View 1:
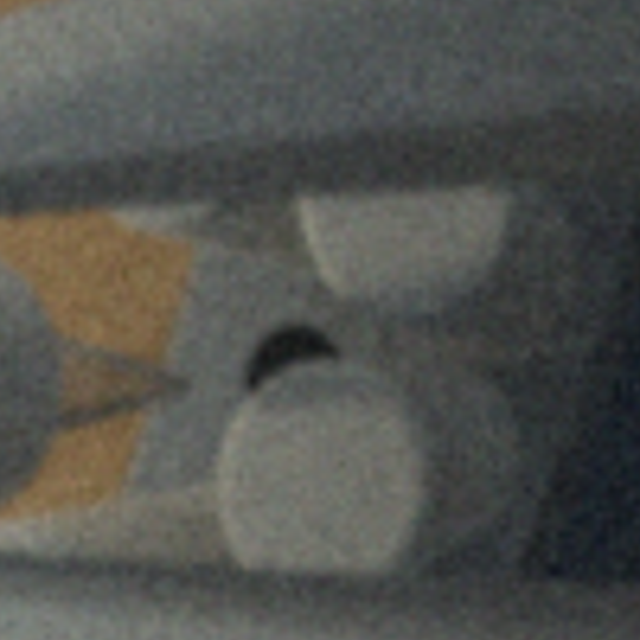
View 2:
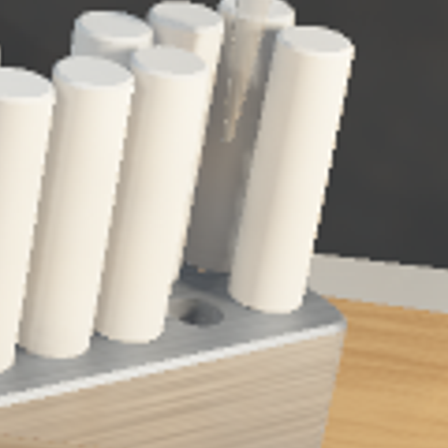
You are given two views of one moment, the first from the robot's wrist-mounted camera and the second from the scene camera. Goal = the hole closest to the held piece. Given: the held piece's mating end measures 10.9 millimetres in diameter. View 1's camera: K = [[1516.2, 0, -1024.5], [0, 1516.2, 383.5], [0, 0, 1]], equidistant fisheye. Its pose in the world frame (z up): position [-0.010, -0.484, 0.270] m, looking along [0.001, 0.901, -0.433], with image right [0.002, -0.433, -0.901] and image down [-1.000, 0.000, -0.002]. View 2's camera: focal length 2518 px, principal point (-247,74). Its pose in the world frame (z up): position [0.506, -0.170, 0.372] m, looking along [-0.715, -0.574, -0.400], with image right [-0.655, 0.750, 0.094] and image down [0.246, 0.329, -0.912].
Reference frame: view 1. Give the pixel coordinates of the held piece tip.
(180,383)
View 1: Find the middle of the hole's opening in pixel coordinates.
(295,384)
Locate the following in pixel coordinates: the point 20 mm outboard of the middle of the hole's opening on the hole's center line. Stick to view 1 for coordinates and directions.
(255,384)
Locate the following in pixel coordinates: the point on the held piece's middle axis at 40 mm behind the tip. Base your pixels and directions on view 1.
(19,383)
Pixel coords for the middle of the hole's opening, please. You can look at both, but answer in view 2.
(195,311)
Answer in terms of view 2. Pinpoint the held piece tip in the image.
(227,139)
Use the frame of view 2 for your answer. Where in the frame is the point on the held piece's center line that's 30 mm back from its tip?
(248,27)
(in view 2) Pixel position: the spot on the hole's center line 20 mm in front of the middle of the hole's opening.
(208,242)
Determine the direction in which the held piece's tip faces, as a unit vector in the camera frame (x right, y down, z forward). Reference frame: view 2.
[-0.09, 0.91, 0.40]
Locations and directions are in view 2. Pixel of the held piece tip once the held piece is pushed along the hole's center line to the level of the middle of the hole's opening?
(195,311)
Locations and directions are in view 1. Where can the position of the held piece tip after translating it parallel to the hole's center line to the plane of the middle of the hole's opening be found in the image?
(296,384)
